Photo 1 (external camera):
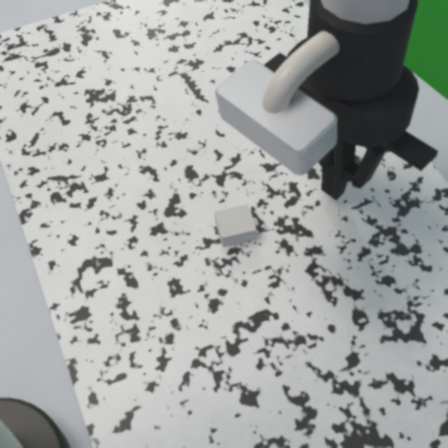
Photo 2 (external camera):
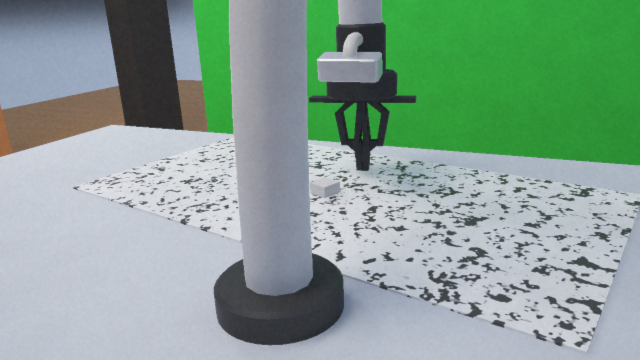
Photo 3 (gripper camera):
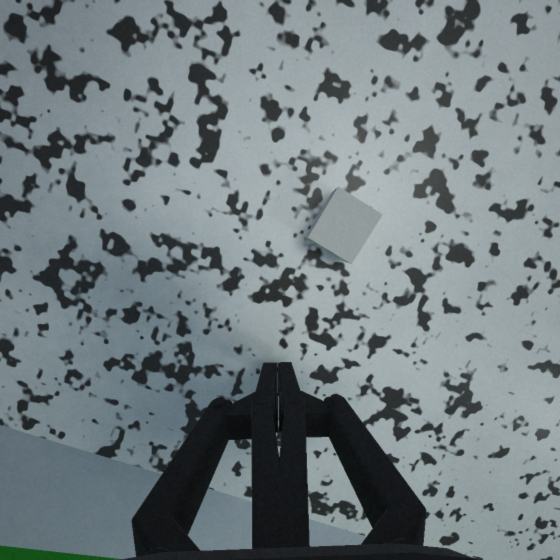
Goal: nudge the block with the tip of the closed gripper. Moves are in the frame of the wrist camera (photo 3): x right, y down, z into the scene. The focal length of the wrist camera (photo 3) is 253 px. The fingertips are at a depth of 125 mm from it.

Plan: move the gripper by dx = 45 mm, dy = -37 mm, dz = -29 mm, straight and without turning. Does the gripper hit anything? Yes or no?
No

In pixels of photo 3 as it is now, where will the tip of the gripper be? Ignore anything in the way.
(394, 302)

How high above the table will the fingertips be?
30 mm
